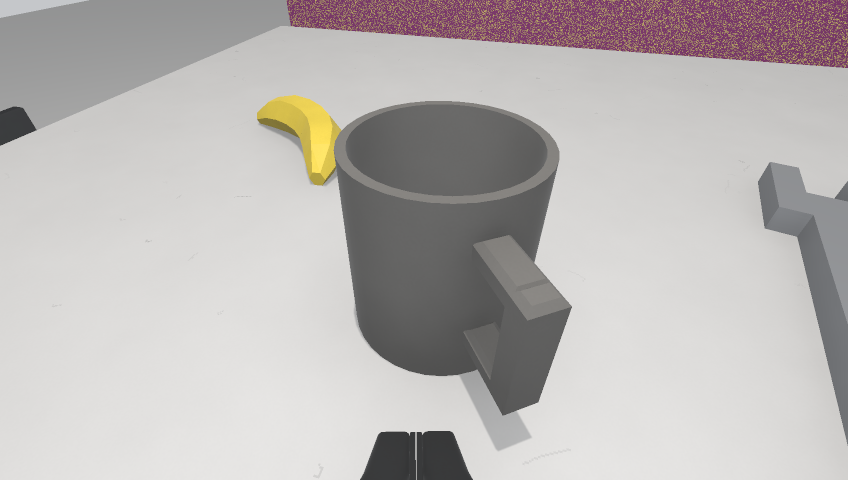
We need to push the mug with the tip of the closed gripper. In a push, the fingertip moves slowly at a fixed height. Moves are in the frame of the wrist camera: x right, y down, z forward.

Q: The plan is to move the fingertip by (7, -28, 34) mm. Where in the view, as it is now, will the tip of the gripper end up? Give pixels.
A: (436, 334)

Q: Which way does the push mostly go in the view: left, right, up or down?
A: up

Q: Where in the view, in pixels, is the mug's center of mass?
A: (447, 256)

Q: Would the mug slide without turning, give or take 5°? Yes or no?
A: Yes

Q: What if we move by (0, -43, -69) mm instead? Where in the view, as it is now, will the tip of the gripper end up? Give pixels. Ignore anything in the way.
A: (404, 406)
